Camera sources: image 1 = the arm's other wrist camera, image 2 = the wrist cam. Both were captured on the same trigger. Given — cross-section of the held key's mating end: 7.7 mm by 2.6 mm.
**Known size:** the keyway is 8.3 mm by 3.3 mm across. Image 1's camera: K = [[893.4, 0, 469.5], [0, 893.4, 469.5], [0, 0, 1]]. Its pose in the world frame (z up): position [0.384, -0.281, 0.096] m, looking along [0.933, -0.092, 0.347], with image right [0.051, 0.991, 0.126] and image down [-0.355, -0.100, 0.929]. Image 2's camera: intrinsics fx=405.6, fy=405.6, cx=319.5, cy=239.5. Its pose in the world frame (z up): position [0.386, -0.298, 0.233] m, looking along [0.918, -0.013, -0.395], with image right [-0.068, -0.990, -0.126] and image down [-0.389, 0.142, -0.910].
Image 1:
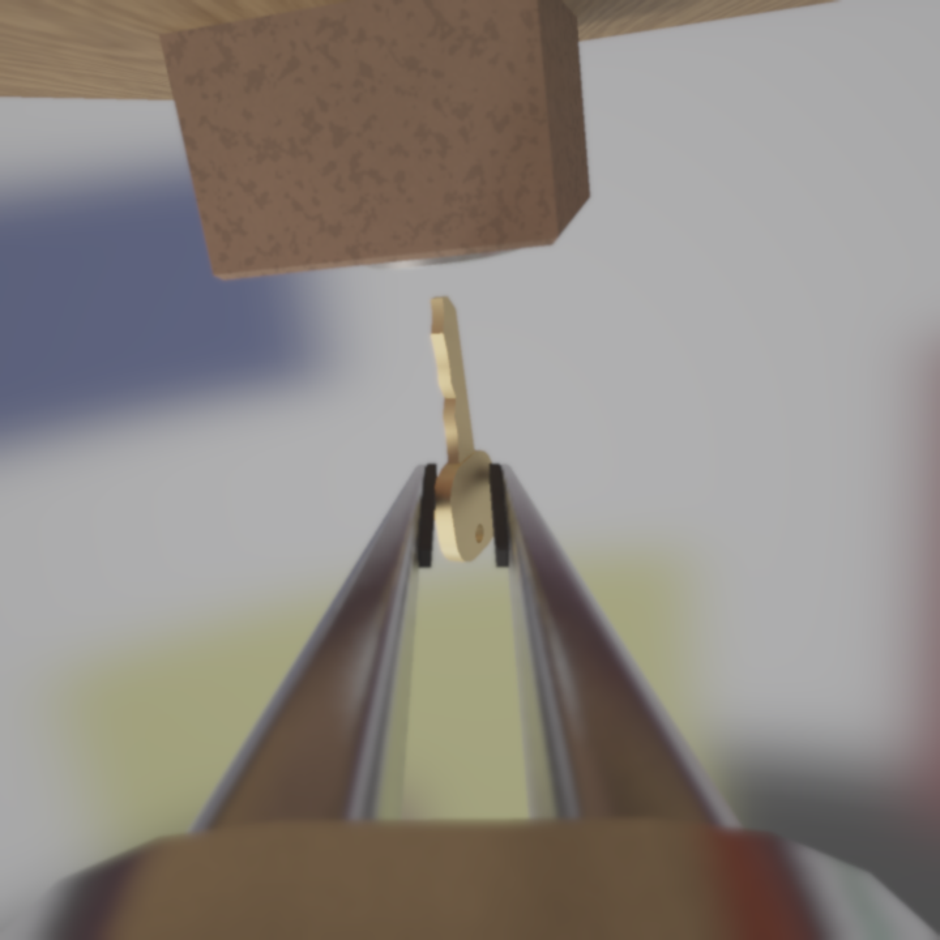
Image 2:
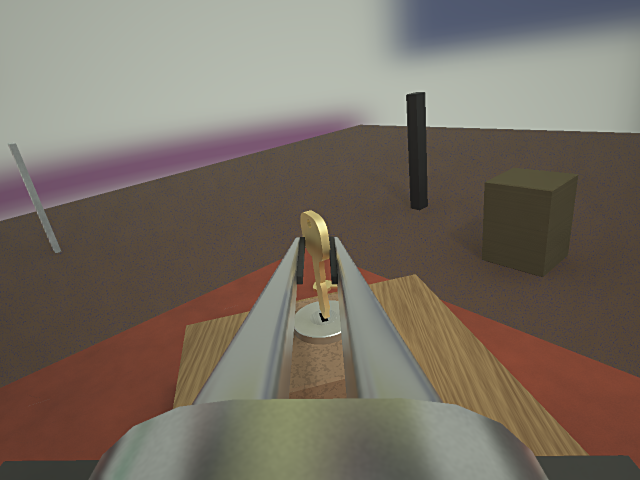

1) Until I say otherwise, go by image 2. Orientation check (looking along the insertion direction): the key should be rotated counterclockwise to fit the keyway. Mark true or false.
False

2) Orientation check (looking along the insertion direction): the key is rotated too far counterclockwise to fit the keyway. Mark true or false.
True

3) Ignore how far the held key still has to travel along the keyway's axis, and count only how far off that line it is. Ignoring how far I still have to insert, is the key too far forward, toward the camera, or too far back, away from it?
It's too far forward.

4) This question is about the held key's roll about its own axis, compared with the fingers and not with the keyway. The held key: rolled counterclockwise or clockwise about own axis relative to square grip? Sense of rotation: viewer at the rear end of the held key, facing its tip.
Counterclockwise

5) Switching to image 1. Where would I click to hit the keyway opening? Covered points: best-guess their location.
(445, 254)

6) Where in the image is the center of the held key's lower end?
(438, 297)

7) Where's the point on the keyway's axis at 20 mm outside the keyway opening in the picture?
(459, 356)

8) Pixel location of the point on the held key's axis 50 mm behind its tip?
(472, 540)

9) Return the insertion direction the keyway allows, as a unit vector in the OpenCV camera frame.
[-0.13, -0.93, -0.35]

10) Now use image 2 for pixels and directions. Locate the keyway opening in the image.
(323, 317)

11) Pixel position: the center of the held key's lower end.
(326, 316)

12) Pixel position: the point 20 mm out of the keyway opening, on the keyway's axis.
(318, 282)

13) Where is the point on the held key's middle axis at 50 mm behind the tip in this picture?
(312, 218)

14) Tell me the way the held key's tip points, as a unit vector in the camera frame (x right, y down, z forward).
[0.13, 0.91, 0.40]

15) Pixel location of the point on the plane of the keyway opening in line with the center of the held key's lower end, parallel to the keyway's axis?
(328, 327)

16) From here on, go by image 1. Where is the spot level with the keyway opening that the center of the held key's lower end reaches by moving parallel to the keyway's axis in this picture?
(434, 262)
